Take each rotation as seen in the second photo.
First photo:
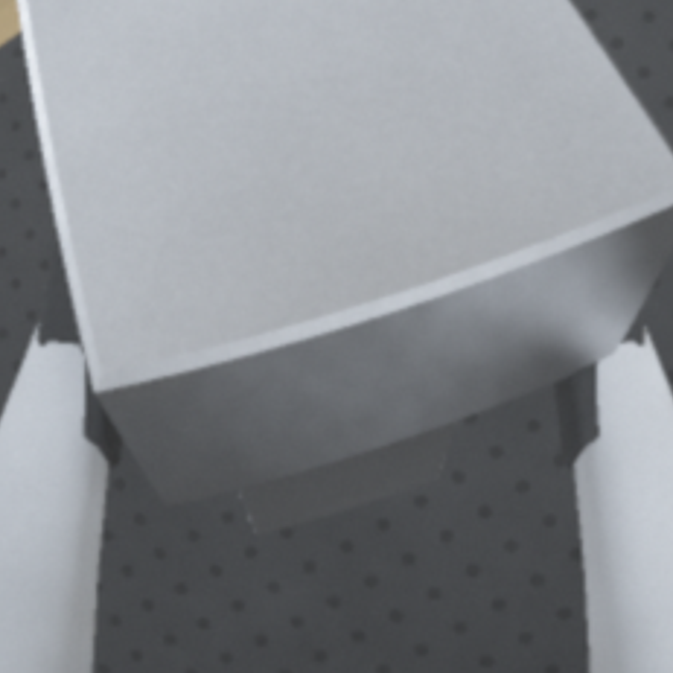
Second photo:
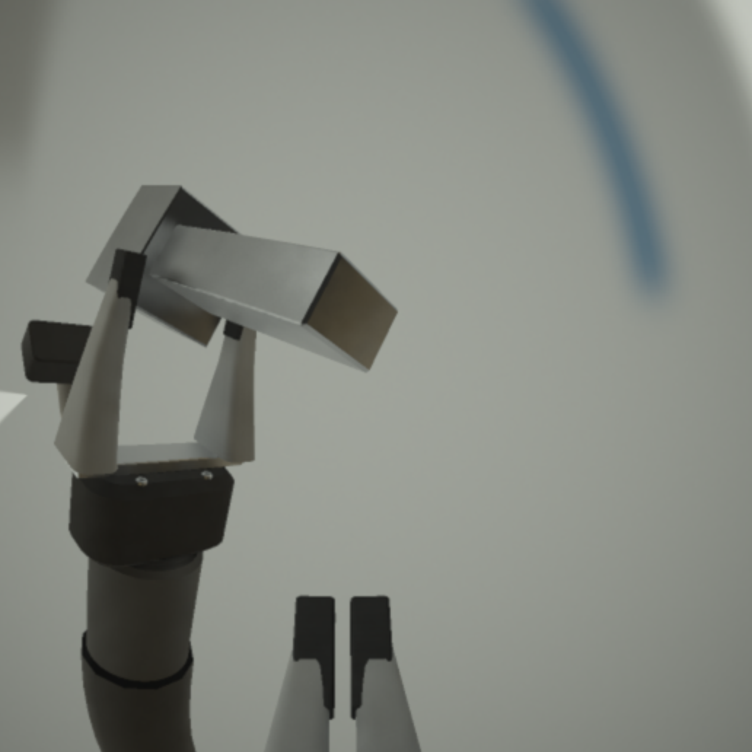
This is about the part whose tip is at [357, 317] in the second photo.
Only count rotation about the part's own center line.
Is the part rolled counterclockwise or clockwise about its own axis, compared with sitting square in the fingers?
clockwise
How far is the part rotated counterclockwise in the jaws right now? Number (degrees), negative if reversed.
-19
